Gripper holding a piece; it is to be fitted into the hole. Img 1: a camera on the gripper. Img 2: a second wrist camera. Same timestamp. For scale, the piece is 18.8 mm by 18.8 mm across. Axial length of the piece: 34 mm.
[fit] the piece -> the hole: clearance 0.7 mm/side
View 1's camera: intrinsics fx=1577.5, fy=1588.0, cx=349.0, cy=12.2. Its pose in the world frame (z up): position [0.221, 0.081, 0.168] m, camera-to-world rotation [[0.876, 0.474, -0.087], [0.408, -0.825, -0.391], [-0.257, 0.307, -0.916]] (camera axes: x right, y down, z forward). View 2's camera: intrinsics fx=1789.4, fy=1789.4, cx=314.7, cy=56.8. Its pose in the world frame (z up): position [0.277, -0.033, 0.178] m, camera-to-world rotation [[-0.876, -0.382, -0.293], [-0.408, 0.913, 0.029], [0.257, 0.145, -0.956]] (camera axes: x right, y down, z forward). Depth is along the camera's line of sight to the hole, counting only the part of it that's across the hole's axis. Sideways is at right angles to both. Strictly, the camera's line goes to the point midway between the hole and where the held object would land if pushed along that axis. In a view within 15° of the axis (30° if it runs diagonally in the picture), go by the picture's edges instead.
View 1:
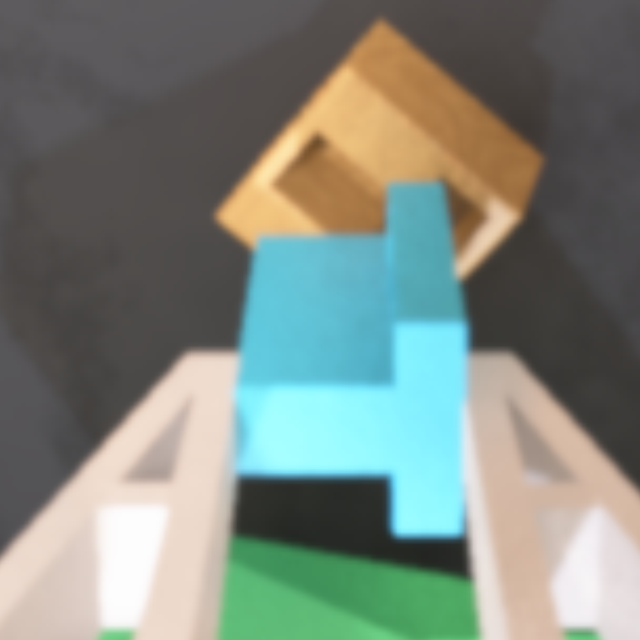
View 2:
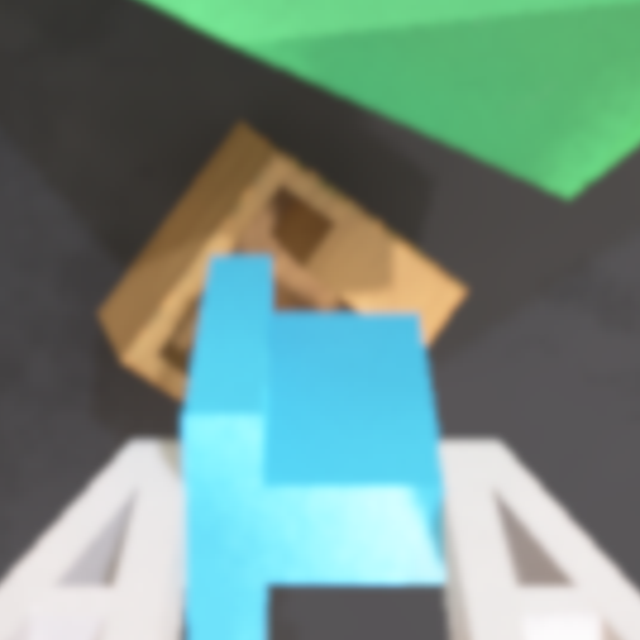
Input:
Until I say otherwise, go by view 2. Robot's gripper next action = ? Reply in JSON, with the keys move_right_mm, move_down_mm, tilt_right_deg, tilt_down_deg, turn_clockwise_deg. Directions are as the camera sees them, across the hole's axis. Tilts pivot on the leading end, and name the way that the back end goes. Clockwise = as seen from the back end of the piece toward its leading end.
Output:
{"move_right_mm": 1.2, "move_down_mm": 0.7, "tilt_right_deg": 15, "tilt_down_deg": -5, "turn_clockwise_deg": 38}
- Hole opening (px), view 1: (363, 218)
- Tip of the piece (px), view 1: (349, 269)
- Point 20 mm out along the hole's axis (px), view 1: (312, 305)
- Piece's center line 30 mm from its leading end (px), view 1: (349, 409)
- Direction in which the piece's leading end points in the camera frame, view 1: [0.00, -0.23, 0.97]
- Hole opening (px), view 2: (299, 325)
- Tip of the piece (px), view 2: (315, 352)
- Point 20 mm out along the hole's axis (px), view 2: (357, 392)
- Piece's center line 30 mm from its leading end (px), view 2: (315, 511)
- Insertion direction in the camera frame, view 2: [-0.26, -0.14, 0.96]
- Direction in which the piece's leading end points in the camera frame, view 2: [0.00, -0.23, 0.97]
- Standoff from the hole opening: 11 mm
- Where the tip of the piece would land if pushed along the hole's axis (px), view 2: (287, 319)
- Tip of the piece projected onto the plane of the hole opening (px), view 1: (374, 225)
